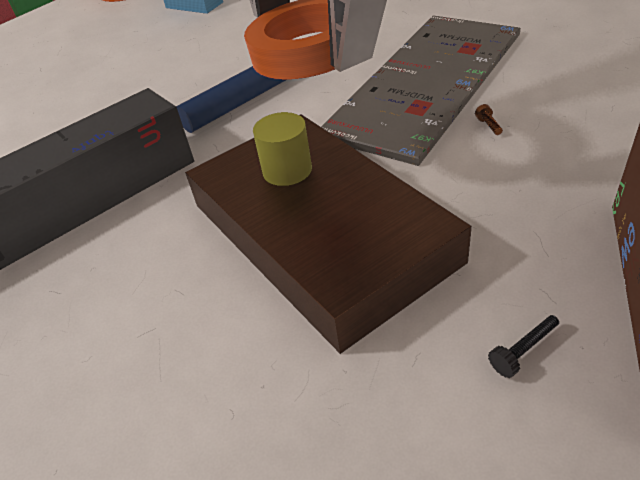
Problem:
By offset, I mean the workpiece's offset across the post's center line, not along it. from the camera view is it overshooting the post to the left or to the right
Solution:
to the right
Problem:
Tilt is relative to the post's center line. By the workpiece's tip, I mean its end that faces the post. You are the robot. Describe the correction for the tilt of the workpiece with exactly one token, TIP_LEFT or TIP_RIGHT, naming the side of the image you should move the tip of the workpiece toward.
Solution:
TIP_LEFT
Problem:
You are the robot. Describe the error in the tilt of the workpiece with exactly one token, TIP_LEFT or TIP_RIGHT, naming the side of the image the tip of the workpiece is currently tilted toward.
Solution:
TIP_RIGHT
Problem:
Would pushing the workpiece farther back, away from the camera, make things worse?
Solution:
Yes
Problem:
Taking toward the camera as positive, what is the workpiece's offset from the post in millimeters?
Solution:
-12 mm
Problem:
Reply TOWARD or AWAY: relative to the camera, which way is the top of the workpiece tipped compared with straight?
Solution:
AWAY
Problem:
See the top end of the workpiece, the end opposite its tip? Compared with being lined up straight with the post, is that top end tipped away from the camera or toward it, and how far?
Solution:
Away from the camera, 3 degrees.
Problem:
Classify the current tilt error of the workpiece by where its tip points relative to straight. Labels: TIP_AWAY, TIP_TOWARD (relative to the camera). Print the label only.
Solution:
TIP_TOWARD
